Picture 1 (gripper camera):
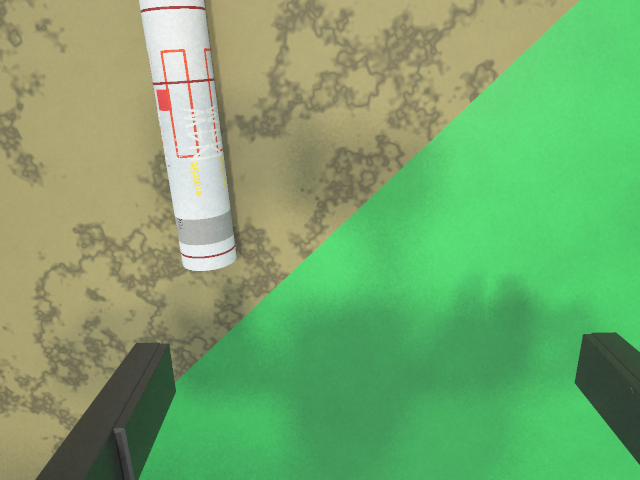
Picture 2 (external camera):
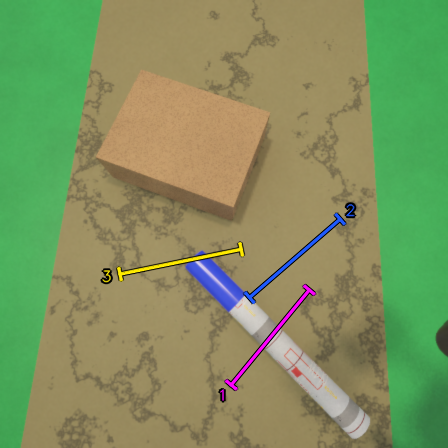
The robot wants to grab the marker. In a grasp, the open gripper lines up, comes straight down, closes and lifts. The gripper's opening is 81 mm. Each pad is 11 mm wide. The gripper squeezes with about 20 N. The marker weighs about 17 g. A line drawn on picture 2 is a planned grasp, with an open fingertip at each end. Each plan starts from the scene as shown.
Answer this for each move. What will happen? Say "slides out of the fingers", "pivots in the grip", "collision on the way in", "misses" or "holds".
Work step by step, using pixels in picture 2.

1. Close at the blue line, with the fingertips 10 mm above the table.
Open fingertips: [249, 297] and [340, 219]
Way in: a finger hits the marker at [239, 301].
Answer: collision on the way in

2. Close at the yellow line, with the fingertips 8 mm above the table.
Open fingertips: [120, 274] and [241, 249]
Way in: clear.
The fingers overlap it by 8 mm from their tips.
They meet a corner or a slope.
That's too steep for friction to hold.
Answer: slides out of the fingers
